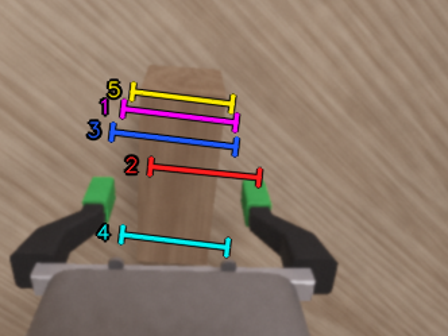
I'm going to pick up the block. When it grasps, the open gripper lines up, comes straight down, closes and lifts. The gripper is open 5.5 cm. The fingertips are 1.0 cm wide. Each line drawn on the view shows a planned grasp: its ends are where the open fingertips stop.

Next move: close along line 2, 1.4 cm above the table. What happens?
A finger hits the block on the way in.
